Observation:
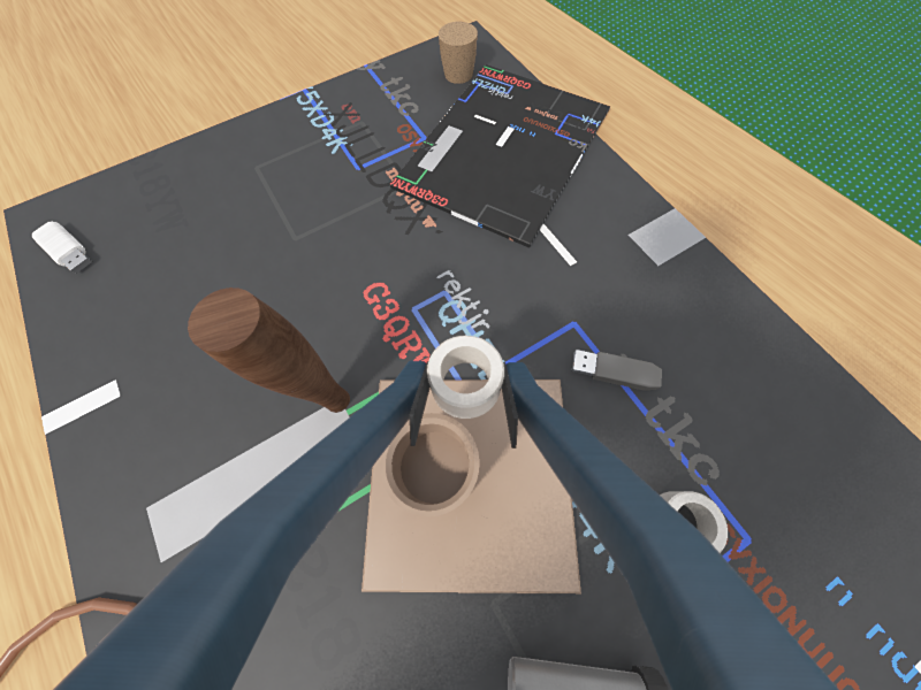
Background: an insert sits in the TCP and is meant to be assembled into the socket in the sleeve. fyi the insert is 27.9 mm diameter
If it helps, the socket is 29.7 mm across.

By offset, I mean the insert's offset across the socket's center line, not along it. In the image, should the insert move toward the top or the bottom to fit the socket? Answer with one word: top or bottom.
bottom
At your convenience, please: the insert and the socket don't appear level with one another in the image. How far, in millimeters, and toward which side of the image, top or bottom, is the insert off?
Toward the top, 29.8 mm
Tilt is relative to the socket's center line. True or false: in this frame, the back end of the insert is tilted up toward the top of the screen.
True
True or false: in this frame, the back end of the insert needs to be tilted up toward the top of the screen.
False
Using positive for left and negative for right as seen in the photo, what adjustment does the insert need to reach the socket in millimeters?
+13.8 mm
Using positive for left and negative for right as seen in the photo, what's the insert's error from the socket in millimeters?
-13.8 mm
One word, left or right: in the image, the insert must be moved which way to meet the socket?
left
